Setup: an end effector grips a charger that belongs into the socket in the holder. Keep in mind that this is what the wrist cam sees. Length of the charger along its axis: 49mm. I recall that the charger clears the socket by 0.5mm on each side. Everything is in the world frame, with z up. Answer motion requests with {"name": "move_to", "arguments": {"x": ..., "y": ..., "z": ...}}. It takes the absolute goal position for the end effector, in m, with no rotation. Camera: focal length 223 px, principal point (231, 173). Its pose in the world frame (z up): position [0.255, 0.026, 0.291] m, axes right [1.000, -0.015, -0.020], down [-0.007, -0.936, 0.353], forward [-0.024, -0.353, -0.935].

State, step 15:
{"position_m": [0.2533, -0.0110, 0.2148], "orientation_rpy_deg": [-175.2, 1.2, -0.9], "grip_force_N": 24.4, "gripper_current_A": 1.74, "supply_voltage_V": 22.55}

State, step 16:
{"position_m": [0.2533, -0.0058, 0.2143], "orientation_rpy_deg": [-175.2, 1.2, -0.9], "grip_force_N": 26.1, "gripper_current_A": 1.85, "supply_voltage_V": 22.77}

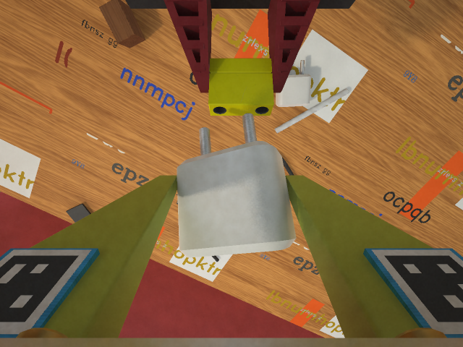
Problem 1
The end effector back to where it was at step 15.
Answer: {"name": "move_to", "arguments": {"x": 0.2533, "y": -0.0110, "z": 0.2148}}
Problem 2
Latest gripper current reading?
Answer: 1.85 A
